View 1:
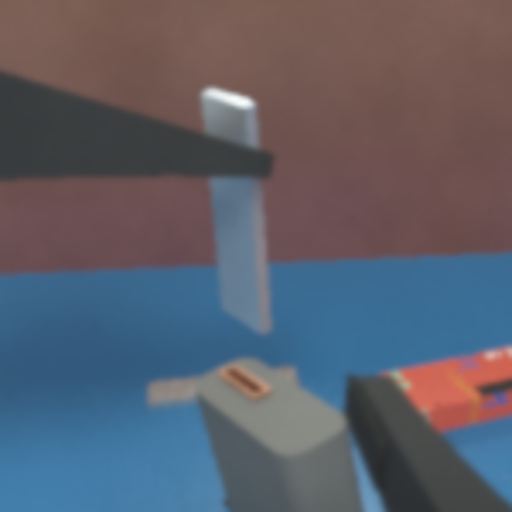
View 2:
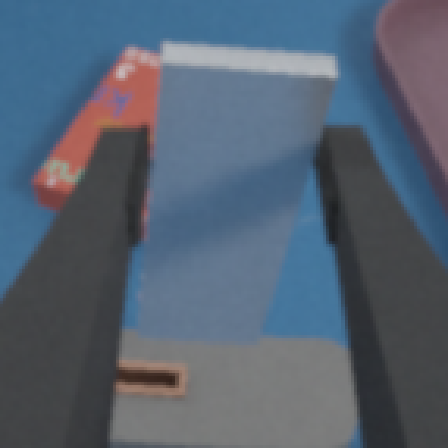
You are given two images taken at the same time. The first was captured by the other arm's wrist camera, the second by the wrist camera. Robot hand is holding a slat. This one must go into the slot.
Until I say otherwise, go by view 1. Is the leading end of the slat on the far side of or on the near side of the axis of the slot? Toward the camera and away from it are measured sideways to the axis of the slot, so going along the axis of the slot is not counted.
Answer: Near side
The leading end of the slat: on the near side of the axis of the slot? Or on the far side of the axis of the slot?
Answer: Near side
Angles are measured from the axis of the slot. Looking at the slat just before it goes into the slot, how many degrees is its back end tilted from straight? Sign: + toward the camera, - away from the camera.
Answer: +4°
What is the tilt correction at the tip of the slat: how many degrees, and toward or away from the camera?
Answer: 4° toward the camera
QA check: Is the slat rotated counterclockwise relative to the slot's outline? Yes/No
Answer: Yes
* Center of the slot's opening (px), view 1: [243, 380]
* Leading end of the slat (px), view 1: [246, 319]
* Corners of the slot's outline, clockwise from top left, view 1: [223, 371], [232, 367], [265, 389], [255, 394]
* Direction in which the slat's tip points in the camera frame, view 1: [0.11, 0.90, 0.43]
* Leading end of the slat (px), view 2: [197, 333]
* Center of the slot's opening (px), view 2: [126, 375]
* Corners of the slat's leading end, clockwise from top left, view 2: [138, 321], [256, 328], [257, 345], [137, 338]
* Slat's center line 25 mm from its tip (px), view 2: [210, 266]
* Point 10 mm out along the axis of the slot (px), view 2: [121, 360]
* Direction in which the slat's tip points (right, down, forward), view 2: [-0.14, 0.74, 0.66]
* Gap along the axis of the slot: 32 mm
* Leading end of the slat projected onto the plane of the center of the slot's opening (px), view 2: [203, 385]
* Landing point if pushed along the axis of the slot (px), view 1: [266, 398]
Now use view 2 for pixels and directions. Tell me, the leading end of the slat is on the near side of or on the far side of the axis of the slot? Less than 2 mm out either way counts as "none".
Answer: Near side
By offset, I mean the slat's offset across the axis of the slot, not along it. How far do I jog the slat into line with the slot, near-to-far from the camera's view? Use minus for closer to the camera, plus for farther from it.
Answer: +6 mm
